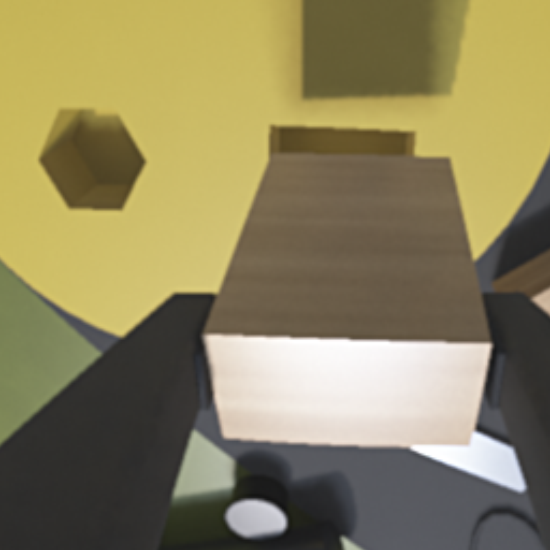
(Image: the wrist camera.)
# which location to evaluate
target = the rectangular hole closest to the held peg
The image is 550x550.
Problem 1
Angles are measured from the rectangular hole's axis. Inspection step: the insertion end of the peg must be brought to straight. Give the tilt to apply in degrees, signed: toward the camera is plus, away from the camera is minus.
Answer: -9°

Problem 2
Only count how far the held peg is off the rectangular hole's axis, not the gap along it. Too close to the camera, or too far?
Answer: Too close.

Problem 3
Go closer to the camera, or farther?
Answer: Farther.

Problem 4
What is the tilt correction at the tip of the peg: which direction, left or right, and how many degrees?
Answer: Left, 2°

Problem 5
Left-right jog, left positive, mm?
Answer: 4 mm

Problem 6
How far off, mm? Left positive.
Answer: -4 mm

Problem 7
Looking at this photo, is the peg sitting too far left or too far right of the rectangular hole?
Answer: It's sitting too far right.

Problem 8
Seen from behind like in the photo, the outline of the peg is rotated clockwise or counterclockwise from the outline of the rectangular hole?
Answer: counterclockwise

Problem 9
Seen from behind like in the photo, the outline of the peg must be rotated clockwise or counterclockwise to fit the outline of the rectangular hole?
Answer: clockwise
